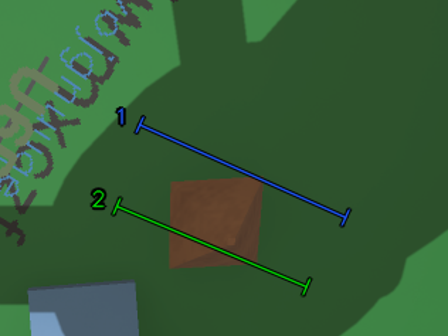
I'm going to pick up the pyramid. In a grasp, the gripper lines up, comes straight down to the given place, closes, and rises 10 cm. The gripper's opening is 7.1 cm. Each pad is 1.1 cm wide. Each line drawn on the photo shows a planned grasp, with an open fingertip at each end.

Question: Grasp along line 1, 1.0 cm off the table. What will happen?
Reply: The fingers miss it, and close on air.
